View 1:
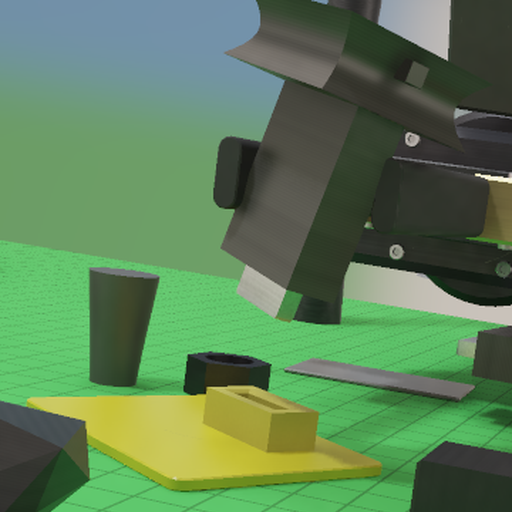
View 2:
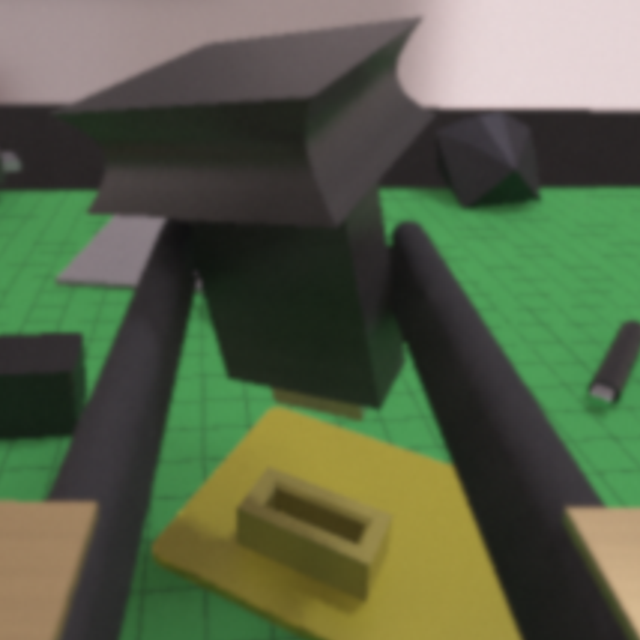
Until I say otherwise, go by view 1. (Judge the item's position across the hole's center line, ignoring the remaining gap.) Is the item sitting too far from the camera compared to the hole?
No

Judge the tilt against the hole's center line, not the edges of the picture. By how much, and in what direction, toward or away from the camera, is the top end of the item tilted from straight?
2° toward the camera

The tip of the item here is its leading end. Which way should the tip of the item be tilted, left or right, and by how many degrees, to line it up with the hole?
Right, 14 degrees

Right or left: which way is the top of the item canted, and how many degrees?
Right, 14 degrees

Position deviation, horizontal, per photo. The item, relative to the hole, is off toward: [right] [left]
Left

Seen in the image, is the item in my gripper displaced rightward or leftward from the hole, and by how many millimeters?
Leftward, 2.3 mm
